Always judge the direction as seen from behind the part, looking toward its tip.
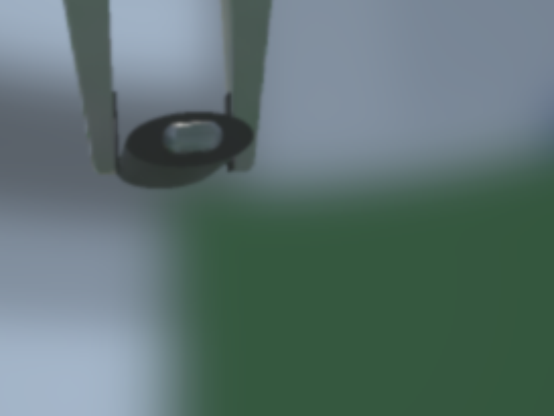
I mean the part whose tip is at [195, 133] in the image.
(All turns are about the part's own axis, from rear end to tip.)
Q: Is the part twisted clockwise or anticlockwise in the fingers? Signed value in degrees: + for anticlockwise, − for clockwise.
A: -4
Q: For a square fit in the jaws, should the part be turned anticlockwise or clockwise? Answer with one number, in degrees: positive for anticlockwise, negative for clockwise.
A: 4
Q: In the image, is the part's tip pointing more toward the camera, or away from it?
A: Toward
